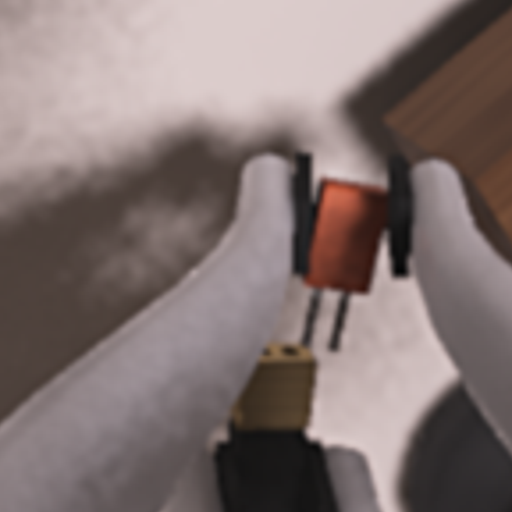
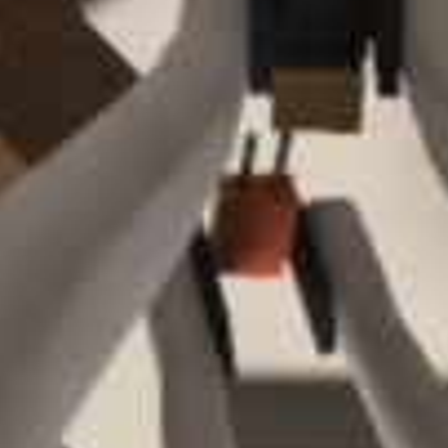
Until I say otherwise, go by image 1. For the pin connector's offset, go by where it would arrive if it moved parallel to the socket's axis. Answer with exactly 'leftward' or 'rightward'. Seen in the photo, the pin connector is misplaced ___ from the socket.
rightward
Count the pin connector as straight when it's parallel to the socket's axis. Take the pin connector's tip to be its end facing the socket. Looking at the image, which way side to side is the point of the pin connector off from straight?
Left
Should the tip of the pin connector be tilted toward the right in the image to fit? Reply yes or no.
yes
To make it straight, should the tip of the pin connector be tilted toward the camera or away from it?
The tip should be tilted 4° away from the camera.
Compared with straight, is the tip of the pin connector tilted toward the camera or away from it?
The tip is tilted 4° toward the camera.
